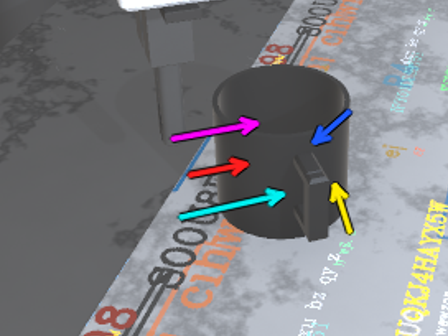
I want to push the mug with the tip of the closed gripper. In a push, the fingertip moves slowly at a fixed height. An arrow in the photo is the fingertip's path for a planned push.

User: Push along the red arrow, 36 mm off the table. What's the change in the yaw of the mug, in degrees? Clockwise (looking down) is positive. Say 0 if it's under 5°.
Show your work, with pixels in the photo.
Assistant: The push goes from (190, 174) to (245, 164).
In the photo, it goes mostly right.
The center of mass is at (284, 163). Projected to the push's height, it's at (284, 157).
The push's line passes through the center of mass.
Pushing right, through the center of mass, slides it with almost no turn.
Answer: 0
